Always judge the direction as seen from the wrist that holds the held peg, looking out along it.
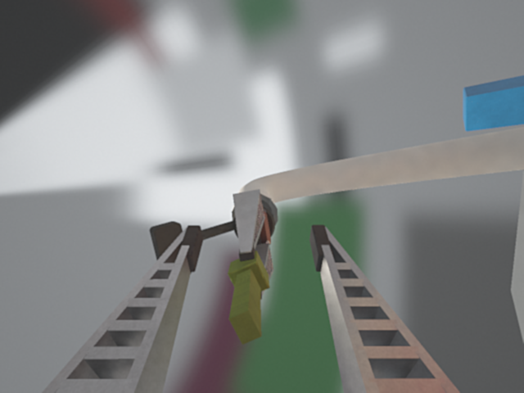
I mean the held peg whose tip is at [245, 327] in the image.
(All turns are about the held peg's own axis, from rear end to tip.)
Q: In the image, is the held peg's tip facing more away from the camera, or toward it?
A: toward
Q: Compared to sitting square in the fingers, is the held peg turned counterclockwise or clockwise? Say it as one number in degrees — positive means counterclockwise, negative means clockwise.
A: -15
